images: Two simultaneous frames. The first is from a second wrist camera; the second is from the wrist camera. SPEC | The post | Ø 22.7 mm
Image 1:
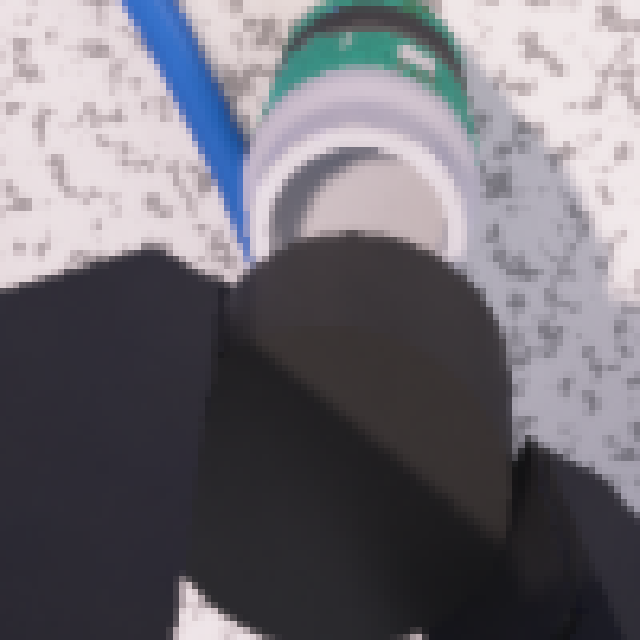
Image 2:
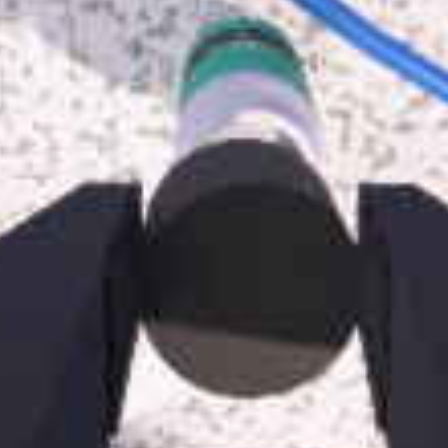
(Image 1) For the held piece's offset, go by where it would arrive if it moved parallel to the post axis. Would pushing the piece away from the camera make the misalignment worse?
Yes
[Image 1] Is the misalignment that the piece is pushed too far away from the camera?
Yes
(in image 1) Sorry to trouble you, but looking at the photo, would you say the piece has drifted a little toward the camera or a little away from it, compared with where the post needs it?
away
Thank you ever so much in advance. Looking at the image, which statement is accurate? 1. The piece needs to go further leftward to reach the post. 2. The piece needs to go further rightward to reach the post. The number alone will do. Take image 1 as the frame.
1
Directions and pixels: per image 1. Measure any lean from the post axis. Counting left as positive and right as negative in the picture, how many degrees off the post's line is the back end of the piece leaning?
3°
